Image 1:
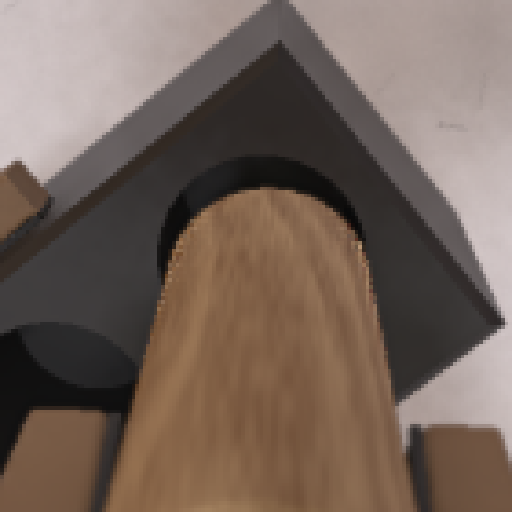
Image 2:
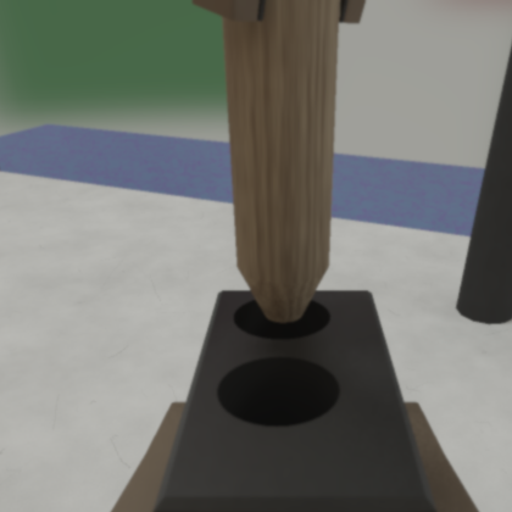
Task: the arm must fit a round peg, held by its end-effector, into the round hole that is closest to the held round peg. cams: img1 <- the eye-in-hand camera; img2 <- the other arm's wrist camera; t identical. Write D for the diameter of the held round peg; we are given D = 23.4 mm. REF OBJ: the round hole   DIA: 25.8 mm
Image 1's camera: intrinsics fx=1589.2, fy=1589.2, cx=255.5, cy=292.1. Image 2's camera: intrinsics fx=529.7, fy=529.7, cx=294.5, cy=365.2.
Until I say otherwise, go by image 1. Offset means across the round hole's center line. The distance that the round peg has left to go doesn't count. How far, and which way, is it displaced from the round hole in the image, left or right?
0.9 mm right

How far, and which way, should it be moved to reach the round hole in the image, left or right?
0.9 mm left
